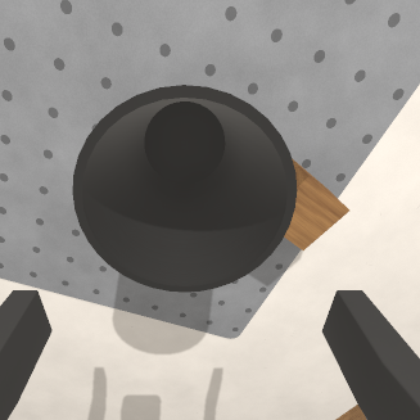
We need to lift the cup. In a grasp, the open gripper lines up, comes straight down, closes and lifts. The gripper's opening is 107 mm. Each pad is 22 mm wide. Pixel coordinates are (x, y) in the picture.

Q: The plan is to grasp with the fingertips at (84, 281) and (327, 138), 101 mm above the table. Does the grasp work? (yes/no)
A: no
